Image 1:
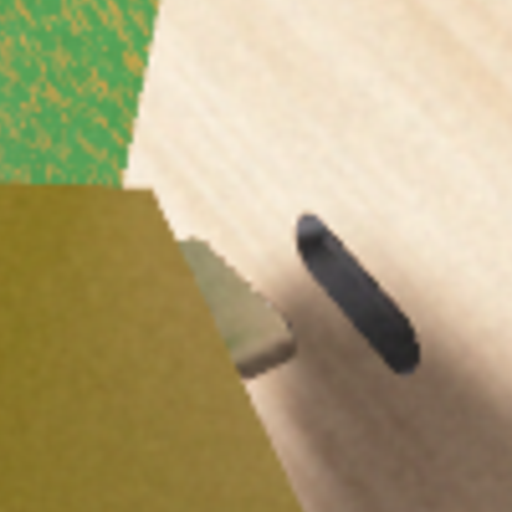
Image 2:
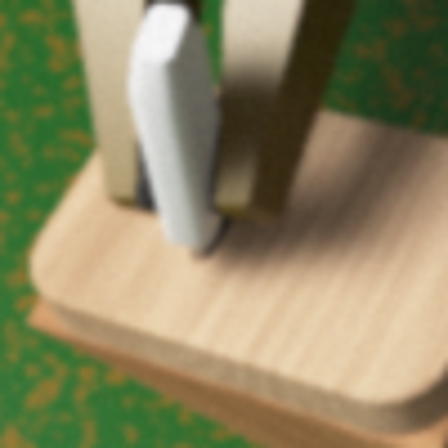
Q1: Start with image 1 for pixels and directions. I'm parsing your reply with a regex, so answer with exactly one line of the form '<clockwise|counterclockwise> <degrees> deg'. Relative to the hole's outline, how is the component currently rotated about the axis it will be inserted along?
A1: counterclockwise 12 deg
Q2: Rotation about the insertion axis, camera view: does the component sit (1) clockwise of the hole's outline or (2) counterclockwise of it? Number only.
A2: 2
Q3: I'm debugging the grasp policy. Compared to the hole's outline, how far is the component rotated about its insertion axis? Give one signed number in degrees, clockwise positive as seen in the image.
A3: -12°
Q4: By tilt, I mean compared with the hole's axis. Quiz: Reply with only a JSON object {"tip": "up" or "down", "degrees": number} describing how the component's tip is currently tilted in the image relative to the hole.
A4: {"tip": "up", "degrees": 7}
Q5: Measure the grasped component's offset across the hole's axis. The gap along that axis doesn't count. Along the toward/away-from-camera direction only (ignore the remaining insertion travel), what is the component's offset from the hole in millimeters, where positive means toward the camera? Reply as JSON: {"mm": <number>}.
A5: {"mm": -2.7}
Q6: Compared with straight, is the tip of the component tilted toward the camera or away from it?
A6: The tip is tilted 9° toward the camera.
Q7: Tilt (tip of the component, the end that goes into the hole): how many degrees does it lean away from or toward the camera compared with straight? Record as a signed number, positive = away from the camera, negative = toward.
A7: -9°
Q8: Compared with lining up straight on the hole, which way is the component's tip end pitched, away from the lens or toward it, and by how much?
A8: Toward the lens, 9°
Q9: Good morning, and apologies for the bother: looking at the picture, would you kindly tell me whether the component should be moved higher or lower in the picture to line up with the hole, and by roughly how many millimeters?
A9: Lower, by 1.4 mm
